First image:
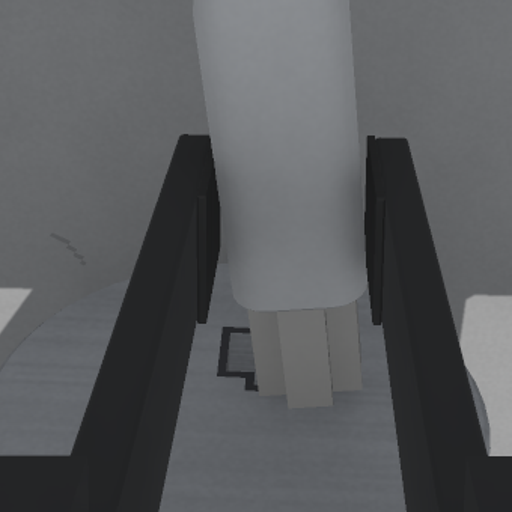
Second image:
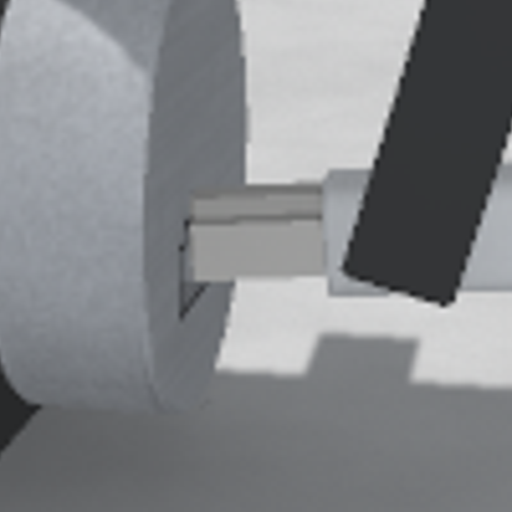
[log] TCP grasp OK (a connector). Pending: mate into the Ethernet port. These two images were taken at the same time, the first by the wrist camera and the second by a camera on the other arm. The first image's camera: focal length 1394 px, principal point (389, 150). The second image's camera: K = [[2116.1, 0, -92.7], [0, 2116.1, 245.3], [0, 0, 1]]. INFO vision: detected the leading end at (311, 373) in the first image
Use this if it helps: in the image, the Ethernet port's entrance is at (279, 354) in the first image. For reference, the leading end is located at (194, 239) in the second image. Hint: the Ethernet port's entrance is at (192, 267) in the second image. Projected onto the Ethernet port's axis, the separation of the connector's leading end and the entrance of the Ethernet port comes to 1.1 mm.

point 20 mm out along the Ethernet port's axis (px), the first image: (288, 212)
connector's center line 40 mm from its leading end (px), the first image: (280, 78)
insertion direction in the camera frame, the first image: [-0.09, 0.85, 0.51]
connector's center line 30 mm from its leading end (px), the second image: (462, 227)
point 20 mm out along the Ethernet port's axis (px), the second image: (364, 278)
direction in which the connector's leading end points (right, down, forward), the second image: [-0.97, 0.05, 0.24]
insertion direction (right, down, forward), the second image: [-0.94, -0.06, 0.34]
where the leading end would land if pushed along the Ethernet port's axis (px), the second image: (185, 239)
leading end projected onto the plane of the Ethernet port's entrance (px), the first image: (310, 381)
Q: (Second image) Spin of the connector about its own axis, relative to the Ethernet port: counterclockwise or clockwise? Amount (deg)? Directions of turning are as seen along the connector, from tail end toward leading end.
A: counterclockwise, 1 degree
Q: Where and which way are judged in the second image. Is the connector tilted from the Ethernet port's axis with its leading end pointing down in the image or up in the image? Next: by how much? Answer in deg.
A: down, 6 degrees
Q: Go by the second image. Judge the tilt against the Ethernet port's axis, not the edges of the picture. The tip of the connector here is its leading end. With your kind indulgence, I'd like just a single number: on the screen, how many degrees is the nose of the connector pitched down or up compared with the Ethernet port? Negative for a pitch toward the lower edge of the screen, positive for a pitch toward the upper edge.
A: -6°
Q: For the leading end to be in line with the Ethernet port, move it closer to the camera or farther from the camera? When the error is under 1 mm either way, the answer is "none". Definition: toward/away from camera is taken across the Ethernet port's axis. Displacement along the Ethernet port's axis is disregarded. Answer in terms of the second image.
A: farther
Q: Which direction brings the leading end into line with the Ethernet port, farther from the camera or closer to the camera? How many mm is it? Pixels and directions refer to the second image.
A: farther, 5 mm
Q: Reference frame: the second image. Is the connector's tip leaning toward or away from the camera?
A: It's leaning toward the camera.
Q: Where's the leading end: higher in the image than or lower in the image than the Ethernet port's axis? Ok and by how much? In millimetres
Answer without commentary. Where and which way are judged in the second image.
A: higher, 3 mm
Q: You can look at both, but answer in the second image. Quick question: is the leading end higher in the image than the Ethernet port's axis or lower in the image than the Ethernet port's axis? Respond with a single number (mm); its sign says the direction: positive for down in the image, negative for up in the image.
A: -3
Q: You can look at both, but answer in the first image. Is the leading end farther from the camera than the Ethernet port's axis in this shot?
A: no
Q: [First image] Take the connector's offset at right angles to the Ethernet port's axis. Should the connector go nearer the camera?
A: No
